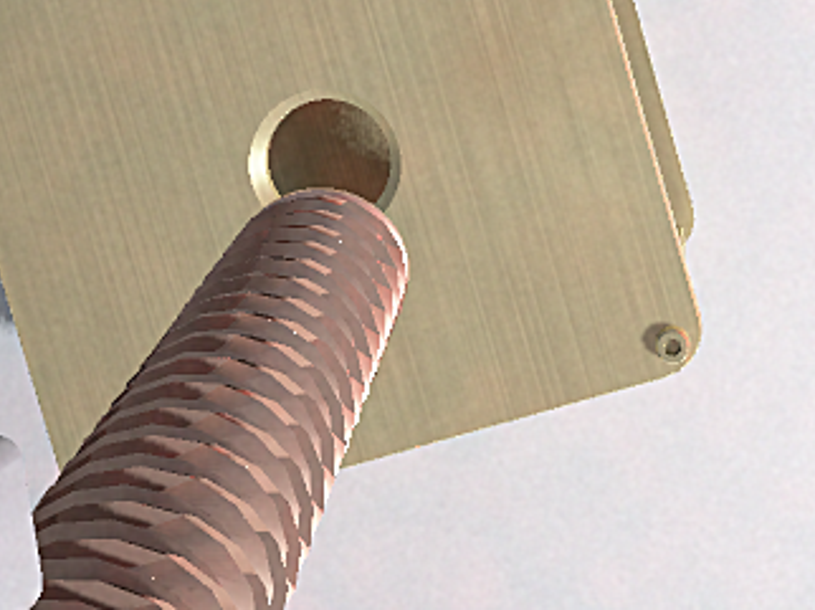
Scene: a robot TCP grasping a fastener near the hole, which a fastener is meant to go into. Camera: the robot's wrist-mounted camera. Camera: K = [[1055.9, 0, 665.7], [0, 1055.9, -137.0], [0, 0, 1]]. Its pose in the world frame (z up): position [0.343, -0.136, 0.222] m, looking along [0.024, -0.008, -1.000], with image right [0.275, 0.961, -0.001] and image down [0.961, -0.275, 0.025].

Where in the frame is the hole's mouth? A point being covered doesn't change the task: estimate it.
x=325, y=164
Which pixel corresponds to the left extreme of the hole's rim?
x=261, y=164
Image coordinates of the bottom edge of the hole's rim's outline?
x=325, y=227
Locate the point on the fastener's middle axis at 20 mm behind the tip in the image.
x=262, y=377
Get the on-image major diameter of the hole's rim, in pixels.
127 px
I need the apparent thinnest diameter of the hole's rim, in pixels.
125 px
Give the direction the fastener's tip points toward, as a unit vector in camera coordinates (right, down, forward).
[-0.03, -0.14, 0.99]
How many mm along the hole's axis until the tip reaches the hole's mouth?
51.6 mm
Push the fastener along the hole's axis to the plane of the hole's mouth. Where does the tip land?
x=427, y=136
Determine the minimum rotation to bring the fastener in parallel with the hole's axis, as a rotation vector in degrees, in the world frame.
[0, -7, 0]
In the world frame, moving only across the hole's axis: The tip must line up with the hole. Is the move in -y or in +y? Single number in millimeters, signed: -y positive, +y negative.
+17.2
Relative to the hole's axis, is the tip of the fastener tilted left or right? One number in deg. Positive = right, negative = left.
-1.9
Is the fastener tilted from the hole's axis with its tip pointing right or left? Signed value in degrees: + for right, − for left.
-1.9
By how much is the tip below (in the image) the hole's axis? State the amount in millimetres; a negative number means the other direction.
-4.5
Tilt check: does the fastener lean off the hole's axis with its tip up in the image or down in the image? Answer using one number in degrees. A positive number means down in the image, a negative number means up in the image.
-6.7
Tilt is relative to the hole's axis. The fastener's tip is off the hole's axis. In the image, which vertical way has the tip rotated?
Up
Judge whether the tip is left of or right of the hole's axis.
right
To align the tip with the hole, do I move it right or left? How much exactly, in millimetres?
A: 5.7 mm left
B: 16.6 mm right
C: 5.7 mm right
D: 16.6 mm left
D
